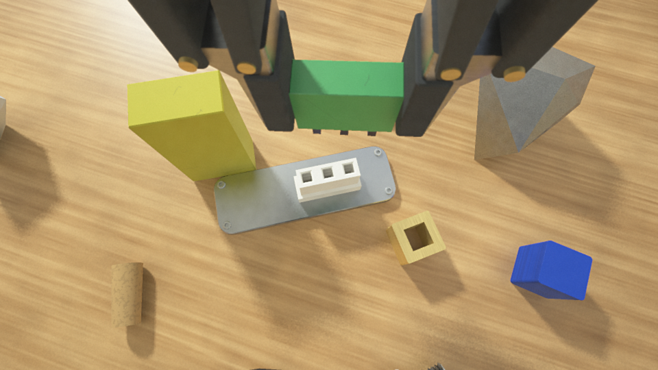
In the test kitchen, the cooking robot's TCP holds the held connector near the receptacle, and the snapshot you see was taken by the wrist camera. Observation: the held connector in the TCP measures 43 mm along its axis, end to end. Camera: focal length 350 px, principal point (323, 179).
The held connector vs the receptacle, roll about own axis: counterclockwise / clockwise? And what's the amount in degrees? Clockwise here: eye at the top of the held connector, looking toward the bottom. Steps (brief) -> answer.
Across its bottom, its midline runs from (313, 130) to (375, 132)
Matched to the receptacle, that would run from (313, 138) to (374, 124)
So it's rolled about 16° clockwise
=> clockwise, 16°

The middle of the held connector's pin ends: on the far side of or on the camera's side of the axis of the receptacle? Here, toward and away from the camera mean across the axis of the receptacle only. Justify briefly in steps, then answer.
Bottom at (344, 131), receptacle at (328, 172)
Gap along the axis ≈ 42.8 mm
Pushed straight in, it lands at (339, 163)
Its miss has a component of 10.1 px away from the camera
Scale that way ≈ 1.7 px/mm
Offset = 10.1 / 1.7 = 5.9 mm
=> far side

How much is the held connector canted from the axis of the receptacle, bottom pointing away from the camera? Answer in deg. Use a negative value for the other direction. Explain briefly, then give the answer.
If it were straight, the held connector would be seen about 25° from end-on
It's seen about 24° from end-on
Its top leans 25 - 24 = 1° towards the camera, so its bottom points away from the camera
=> 1

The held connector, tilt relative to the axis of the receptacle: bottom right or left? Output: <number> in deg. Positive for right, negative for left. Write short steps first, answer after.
Bottom at (344, 131)
30 mm back along its center line: (345, 97)
If it were straight, that would be at (349, 96)
The difference has a component of 3.5 px left
At about 2.77 px/mm, that's 3.5 / 2.77 = 1.3 mm
Its top leans asin(1.3 / 30) = 2° that way, so its bottom points right
=> 2

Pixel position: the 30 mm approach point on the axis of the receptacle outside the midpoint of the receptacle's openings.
(329, 153)

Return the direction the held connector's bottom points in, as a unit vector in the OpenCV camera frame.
[0.04, 0.28, 0.96]

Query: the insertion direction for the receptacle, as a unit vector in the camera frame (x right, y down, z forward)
[-0.01, 0.29, 0.96]

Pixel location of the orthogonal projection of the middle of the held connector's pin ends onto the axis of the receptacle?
(329, 142)
